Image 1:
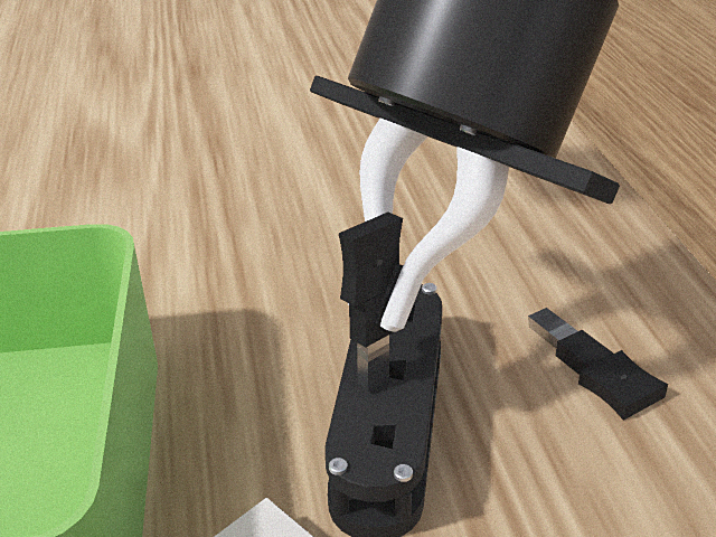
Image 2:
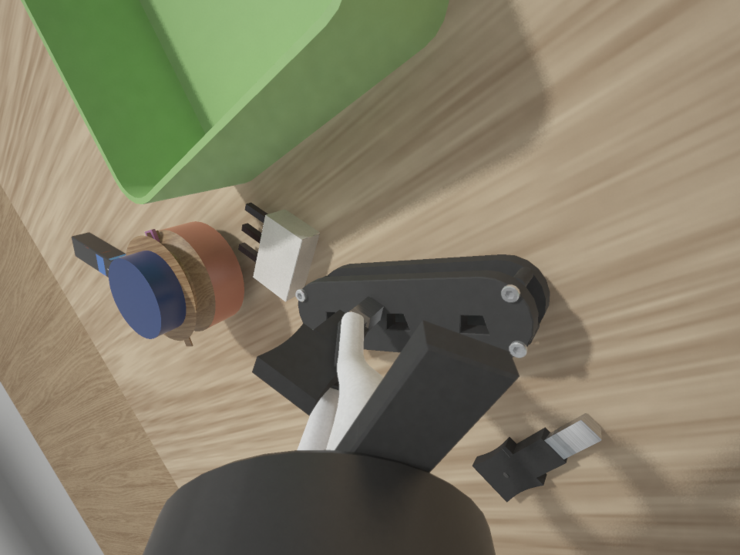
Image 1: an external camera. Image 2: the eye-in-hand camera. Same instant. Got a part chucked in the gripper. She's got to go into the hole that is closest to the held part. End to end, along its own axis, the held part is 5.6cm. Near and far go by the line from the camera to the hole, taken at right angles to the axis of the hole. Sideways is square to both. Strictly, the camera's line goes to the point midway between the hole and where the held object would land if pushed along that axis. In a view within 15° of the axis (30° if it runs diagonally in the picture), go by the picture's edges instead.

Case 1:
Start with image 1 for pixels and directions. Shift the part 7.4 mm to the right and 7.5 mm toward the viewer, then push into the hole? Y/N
No. That move goes the wrong way. Swing the part's rear end 7° toward the viewer, pivoting on its leading end. Roll it 38° anticlockwise, as seen from its rear end. Move the part 7.4 mm to the right and 7.5 mm away from the viewer. Then slide it straight in.
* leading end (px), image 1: (372, 382)
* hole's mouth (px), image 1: (394, 368)
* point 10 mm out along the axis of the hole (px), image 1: (394, 345)
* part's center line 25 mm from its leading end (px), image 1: (371, 316)
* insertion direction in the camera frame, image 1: [0.03, 0.82, 0.58]
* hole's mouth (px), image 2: (396, 322)
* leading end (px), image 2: (373, 306)
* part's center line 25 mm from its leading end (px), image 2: (340, 335)
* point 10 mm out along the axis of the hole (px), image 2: (382, 333)
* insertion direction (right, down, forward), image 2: [0.54, -0.33, 0.77]
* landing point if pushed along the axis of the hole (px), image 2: (374, 306)
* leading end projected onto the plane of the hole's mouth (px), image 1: (372, 384)
